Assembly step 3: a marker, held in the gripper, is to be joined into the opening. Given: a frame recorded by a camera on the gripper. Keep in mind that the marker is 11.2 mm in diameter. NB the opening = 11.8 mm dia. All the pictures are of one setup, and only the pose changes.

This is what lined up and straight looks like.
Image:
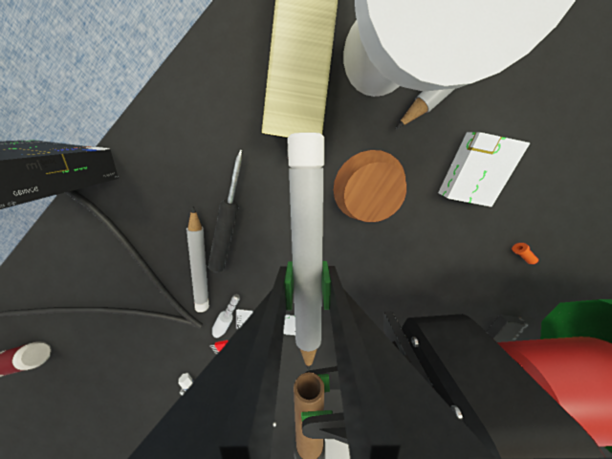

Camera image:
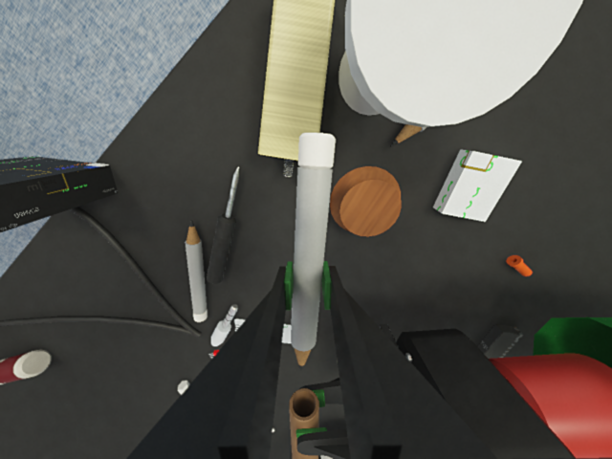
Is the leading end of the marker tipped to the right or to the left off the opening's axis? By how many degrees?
left, 4.1°

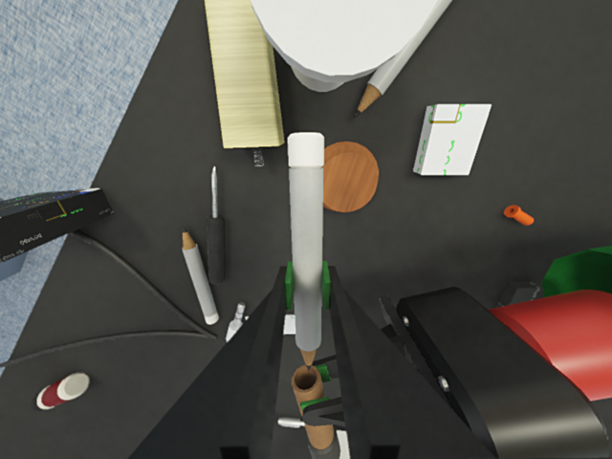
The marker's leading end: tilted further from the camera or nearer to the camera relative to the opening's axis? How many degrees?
further, 3.0°
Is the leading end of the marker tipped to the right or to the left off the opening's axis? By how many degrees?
left, 10.1°

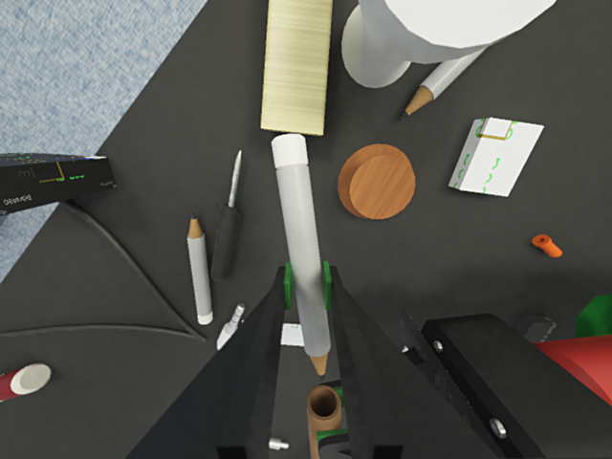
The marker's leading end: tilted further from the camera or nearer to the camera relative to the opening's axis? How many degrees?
nearer, 3.8°
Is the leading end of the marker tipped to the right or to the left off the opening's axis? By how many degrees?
right, 4.1°

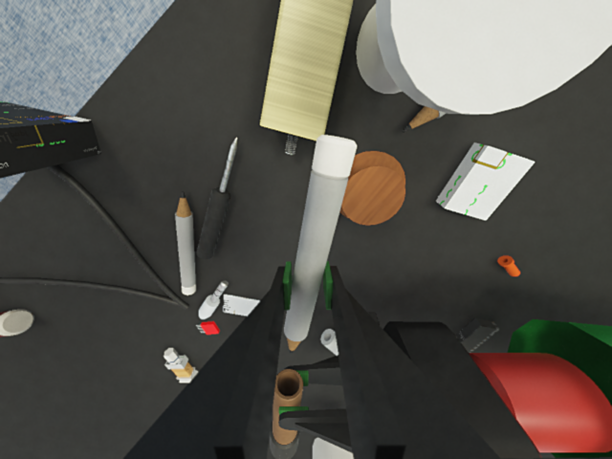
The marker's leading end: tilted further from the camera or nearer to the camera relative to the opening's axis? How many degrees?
further, 3.5°
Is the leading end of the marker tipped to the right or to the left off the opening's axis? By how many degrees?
left, 4.7°

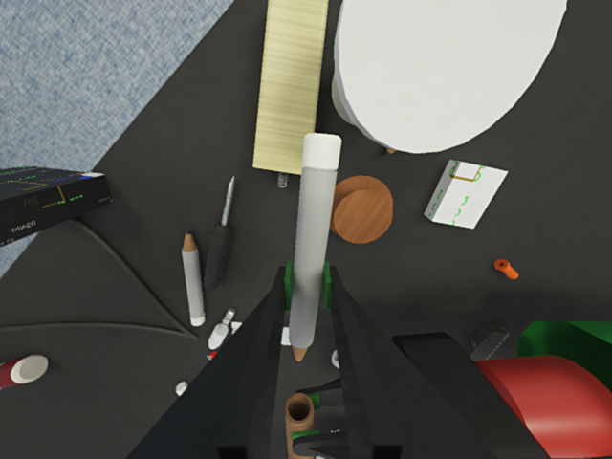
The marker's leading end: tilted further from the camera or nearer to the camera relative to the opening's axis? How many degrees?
further, 2.2°
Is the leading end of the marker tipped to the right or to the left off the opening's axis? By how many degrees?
left, 5.7°

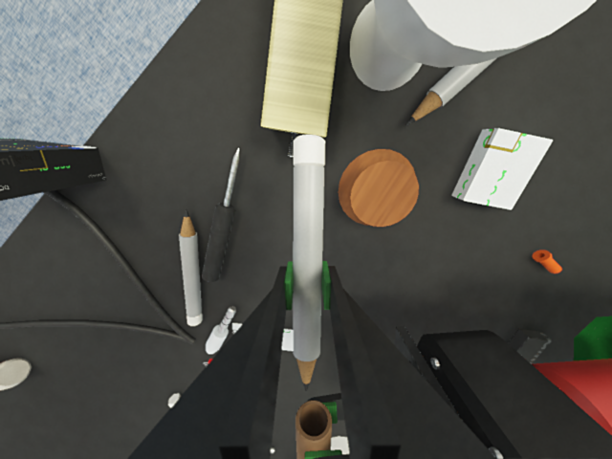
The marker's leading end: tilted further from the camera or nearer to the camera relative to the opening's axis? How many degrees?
nearer, 9.1°
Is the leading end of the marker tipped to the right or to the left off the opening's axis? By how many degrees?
left, 1.4°

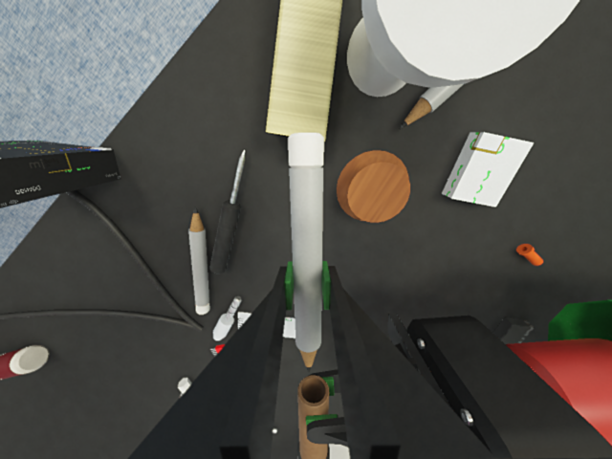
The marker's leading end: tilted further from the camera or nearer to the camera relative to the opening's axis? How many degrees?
0.0°
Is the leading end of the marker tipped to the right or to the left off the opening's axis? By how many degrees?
0.0°
